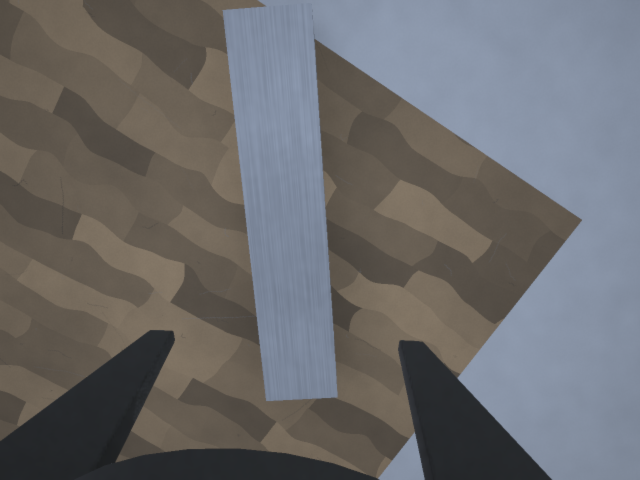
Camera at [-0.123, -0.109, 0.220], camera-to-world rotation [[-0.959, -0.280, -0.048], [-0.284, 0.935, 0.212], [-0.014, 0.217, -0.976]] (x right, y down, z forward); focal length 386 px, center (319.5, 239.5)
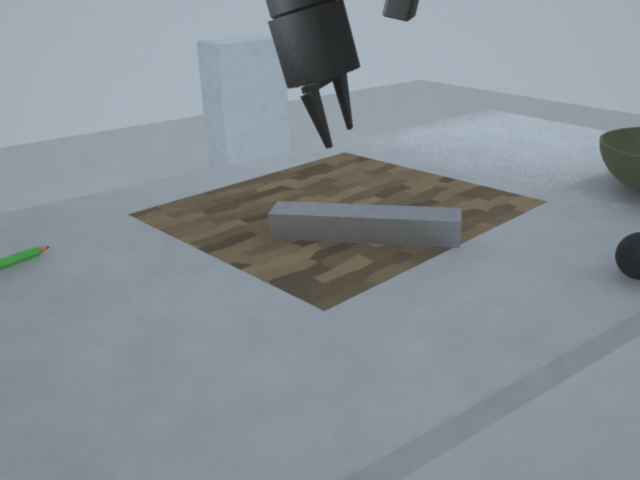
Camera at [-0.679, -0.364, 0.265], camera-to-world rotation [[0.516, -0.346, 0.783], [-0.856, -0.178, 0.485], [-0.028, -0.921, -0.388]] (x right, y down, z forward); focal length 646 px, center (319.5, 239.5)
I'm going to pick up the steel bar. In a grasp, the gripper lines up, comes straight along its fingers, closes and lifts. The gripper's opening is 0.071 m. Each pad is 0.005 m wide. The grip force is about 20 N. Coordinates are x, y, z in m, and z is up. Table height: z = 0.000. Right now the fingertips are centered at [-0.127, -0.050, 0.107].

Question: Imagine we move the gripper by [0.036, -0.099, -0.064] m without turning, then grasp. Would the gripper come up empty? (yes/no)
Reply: yes
